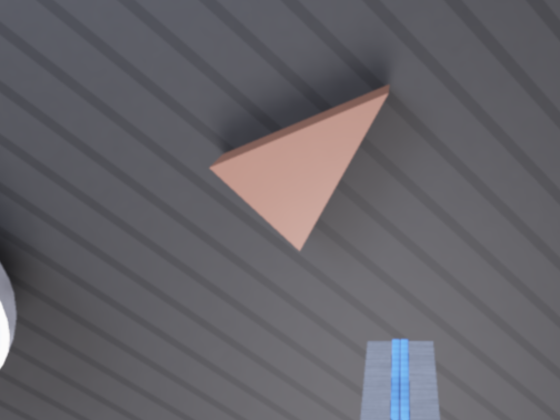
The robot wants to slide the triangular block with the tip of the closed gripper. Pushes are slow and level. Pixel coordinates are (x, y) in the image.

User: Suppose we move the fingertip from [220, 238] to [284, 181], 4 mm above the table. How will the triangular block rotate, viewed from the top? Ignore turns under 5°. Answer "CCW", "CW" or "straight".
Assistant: straight
